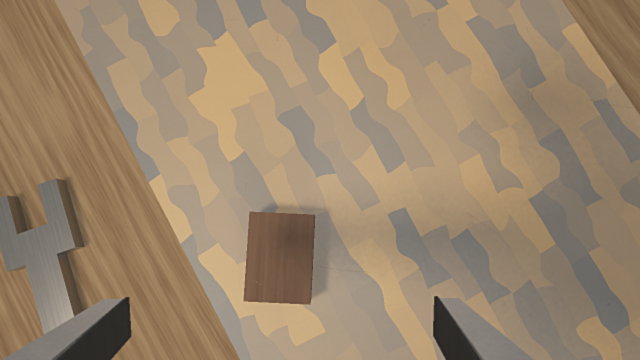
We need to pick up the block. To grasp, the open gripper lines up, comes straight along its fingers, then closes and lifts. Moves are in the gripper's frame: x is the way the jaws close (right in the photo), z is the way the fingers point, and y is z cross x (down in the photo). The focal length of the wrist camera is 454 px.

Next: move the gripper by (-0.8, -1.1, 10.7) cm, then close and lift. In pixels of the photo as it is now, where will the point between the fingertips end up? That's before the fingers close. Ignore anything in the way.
(283, 203)

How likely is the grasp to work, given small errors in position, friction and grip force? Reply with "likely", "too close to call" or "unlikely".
too close to call

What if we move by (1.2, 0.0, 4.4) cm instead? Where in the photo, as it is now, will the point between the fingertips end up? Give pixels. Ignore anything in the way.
(325, 264)

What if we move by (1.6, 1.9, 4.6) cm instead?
(336, 311)
